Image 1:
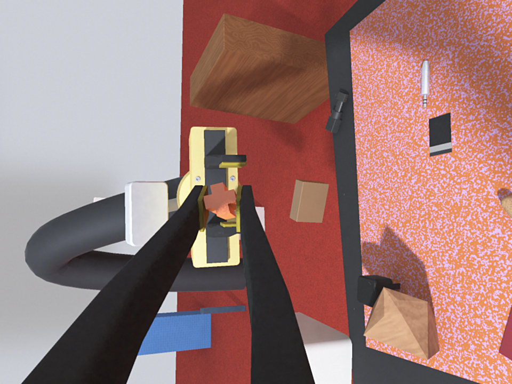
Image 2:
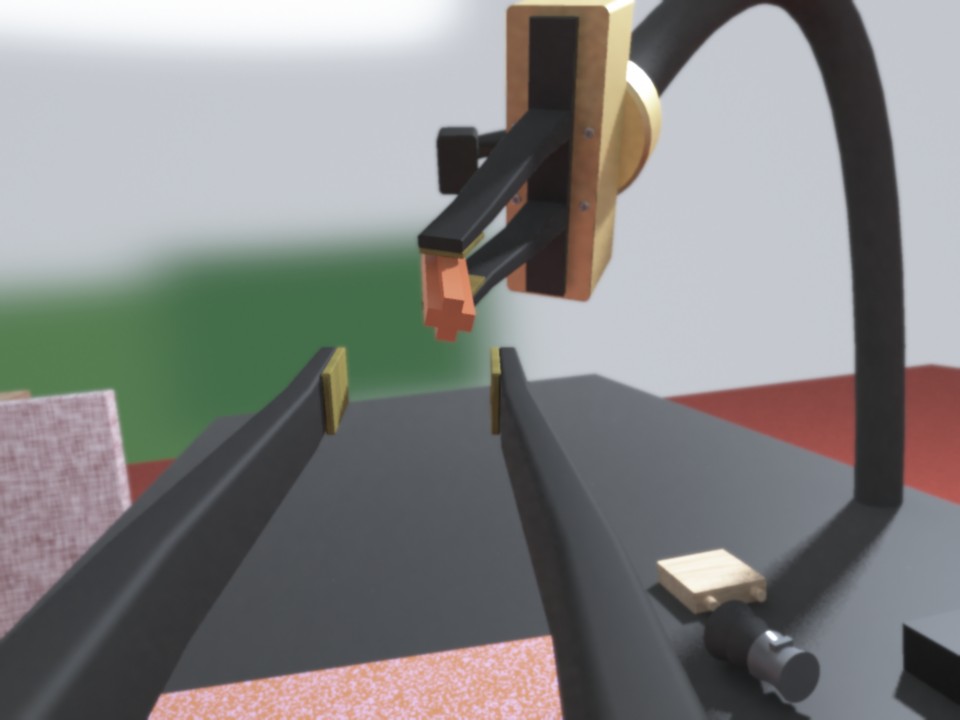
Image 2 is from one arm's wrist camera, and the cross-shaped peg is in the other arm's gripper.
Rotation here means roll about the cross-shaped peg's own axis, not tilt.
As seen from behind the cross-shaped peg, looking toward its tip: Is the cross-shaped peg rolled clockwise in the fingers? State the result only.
no
